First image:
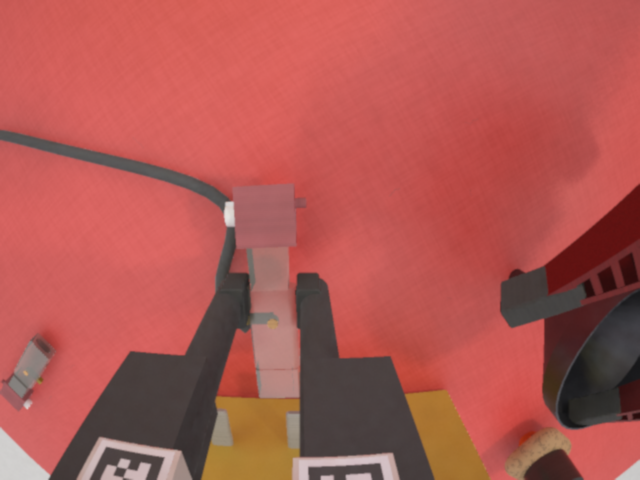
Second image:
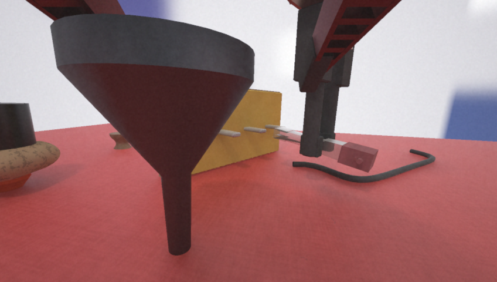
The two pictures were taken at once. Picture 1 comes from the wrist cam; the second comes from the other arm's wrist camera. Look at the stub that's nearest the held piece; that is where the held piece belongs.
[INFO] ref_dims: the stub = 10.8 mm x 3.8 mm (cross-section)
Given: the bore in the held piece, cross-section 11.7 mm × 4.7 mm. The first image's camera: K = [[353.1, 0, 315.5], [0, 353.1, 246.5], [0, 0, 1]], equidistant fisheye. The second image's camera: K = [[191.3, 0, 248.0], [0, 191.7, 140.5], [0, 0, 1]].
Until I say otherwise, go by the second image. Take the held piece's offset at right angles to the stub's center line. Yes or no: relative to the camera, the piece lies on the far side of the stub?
Yes
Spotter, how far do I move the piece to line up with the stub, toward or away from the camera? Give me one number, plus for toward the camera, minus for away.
+7 mm
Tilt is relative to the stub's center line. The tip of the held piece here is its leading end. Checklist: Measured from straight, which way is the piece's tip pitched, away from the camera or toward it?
The tip is pitched 3.8° toward the camera.
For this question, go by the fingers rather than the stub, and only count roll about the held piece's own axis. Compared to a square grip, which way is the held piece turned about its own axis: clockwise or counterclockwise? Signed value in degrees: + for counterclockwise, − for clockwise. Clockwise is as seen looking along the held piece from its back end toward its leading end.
-0.2
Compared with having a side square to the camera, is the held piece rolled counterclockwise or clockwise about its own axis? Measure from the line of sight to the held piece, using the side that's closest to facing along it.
counterclockwise
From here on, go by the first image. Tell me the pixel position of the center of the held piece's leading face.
(280, 391)
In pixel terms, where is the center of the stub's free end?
(298, 412)
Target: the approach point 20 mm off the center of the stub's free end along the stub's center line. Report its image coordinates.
(297, 378)
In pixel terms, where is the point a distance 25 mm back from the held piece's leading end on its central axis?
(275, 339)
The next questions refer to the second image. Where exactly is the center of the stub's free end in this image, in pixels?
(263, 131)
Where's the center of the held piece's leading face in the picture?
(278, 132)
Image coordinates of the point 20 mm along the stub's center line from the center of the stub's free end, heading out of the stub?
(279, 133)
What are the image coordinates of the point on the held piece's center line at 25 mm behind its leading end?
(300, 138)
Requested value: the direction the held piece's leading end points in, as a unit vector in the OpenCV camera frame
[-0.75, -0.28, 0.61]
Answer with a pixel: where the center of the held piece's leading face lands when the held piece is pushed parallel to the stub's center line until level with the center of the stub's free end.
(267, 130)
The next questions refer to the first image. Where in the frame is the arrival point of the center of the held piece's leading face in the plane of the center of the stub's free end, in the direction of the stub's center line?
(281, 412)
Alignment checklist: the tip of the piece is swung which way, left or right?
right
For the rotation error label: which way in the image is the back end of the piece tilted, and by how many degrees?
Left, 2.0°
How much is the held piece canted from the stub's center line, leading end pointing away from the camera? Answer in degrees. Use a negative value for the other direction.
-7.7
